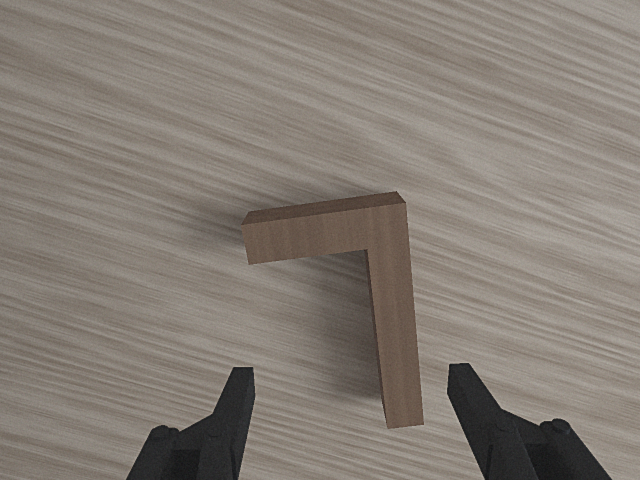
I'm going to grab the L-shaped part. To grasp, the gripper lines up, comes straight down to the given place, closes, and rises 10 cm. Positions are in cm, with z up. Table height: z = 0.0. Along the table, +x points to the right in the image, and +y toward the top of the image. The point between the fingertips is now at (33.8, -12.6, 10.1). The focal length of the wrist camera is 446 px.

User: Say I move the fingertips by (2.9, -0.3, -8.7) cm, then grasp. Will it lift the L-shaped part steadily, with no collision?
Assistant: Yes

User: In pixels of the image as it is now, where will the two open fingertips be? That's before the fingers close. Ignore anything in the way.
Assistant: (331, 286) and (456, 284)

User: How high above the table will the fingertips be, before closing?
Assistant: 1.4 cm

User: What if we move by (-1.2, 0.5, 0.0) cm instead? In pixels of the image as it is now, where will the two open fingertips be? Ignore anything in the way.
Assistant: (218, 370) and (413, 366)

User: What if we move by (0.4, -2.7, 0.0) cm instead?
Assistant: (268, 445) and (451, 442)

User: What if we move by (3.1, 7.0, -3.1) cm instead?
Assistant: (342, 166) and (526, 162)

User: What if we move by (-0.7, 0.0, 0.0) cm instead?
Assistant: (235, 382) and (429, 379)
